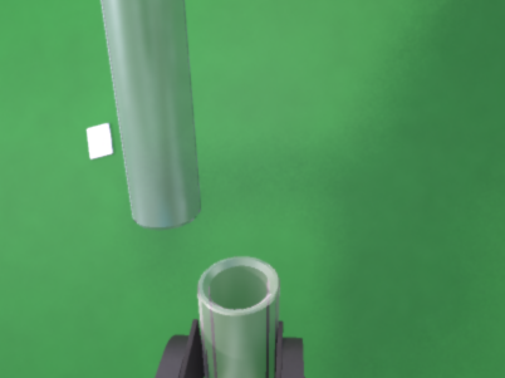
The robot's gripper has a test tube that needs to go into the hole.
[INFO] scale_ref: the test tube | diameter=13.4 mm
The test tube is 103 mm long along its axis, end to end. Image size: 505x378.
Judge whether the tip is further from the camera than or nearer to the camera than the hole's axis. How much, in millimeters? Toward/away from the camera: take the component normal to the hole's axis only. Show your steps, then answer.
Tip at (168, 214), hole at (239, 282)
Gap along the axis ≈ 23.6 mm
Pushed straight in, it lands at (177, 301)
Its miss has a component of 10.7 px nearer to the camera
Scale that way ≈ 3.04 px/mm
Offset = 10.7 / 3.04 = 3.5 mm
=> 3.5 mm nearer

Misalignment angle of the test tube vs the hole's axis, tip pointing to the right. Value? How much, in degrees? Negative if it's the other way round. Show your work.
Tip at (168, 214)
30 mm back along its center line: (151, 66)
If it were straight, that would be at (151, 68)
The difference has a component of 1.5 px to the left
At about 5.96 px/mm, that's 1.5 / 5.96 = 0.3 mm
Its rear end leans asin(0.3 / 30) = 1° that way, so its tip points to the right
=> 1

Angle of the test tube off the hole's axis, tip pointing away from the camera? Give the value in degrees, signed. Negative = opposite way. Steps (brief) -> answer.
If it were straight, the test tube would be seen about 58° from end-on
It's seen about 62° from end-on
Its rear end leans 62 - 58 = 4° further from the camera, so its tip points nearer to the camera
=> -4
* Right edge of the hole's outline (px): (269, 277)
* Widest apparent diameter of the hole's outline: 62 px
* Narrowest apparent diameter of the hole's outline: 43 px
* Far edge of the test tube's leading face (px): (169, 201)
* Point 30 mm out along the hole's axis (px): (236, 173)
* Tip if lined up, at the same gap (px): (237, 199)
